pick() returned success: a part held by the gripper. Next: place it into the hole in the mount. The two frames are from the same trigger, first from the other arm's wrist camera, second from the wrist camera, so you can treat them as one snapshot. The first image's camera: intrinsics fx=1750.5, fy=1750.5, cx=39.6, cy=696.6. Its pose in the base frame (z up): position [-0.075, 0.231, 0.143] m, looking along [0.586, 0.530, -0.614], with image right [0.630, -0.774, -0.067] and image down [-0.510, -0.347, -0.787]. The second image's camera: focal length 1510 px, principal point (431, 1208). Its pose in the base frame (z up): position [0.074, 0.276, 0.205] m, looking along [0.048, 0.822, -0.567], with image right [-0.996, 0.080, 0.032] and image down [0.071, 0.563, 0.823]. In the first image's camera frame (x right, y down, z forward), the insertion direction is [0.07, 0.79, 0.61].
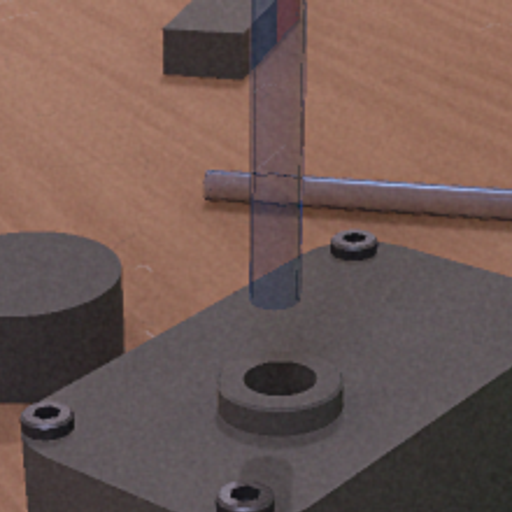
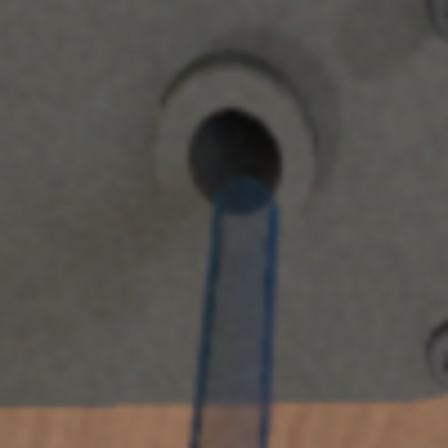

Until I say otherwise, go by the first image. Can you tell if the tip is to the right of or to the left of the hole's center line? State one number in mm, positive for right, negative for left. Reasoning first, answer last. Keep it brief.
Tip at (275, 298), hole at (280, 378)
Gap along the axis ≈ 11.4 mm
Pushed straight in, it lands at (273, 383)
Its miss has a component of 6.4 px left
Scale that way ≈ 8.09 px/mm
Offset = 6.4 / 8.09 = 0.8 mm
Final answer: -0.8
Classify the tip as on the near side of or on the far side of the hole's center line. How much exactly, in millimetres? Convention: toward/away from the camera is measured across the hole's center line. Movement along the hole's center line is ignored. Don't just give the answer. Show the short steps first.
The first image: tip at (275, 298), hole at (280, 378)
The second image: tip at (246, 214), hole at (235, 163)
Let g be the gap along the axis, d the offset away from the first image's camera, and s the offset to the right in the first image
s ≈ -0.8 mm
In the first image it looks 9.5 mm out along the axis: 0.88 g + 0.47 d = 9.5
In the second image it looks 1.4 mm across the axis (right is positive): -0.65 d - 0.76 s = 1.4
Solving: g = 11.4 mm, d = -1.2 mm
Final answer: 1.2 mm to the near side
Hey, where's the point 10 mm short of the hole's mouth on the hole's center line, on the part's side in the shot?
(281, 304)
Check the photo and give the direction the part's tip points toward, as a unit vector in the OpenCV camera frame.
[0.07, 0.78, 0.62]
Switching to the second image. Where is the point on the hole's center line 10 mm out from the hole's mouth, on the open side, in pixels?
(231, 209)
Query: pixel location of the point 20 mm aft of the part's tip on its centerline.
(238, 320)
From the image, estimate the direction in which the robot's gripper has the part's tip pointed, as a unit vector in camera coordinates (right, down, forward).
[-0.04, -0.82, 0.57]
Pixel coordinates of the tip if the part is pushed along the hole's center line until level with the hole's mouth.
(250, 161)
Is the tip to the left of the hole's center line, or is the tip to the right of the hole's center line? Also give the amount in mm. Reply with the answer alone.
1.4 mm right
